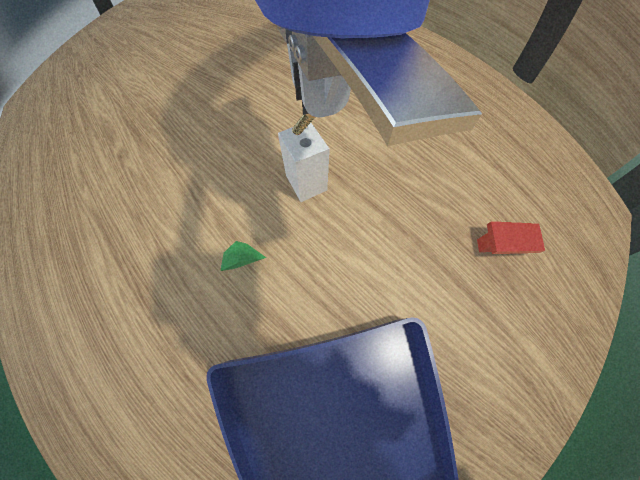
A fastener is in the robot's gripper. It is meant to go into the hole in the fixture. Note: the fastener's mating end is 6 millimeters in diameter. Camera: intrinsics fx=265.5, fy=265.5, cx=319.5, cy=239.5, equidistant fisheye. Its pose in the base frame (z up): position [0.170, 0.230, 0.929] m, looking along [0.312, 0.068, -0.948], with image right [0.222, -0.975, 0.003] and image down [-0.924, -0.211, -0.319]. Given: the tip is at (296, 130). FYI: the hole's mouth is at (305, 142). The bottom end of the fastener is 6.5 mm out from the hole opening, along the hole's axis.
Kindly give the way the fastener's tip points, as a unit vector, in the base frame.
[0.12, 0.46, -0.88]
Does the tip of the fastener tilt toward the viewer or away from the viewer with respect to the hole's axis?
away
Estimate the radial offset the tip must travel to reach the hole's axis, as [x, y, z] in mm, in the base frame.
[-2.4, -5.5, 0.0]
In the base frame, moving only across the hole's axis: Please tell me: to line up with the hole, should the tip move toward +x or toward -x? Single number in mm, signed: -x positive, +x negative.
+2.4
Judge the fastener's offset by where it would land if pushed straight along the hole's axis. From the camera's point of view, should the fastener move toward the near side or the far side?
Toward the near side.
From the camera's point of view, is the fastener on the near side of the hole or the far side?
The far side.
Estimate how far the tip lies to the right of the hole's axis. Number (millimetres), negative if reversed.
-4.4
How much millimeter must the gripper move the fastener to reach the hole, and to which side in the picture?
4.4 mm to the right
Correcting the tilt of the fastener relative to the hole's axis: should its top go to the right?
no
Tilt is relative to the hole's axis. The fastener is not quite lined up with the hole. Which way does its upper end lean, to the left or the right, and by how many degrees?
To the right, 24°
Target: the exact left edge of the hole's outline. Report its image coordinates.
(299, 143)
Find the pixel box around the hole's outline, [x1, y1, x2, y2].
[299, 138, 311, 147]
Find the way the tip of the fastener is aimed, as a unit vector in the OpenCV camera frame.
[-0.43, 0.07, 0.90]
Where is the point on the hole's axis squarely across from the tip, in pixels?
(305, 135)
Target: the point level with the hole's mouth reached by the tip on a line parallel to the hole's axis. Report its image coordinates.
(297, 138)
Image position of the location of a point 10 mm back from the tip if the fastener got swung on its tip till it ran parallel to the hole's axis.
(295, 118)
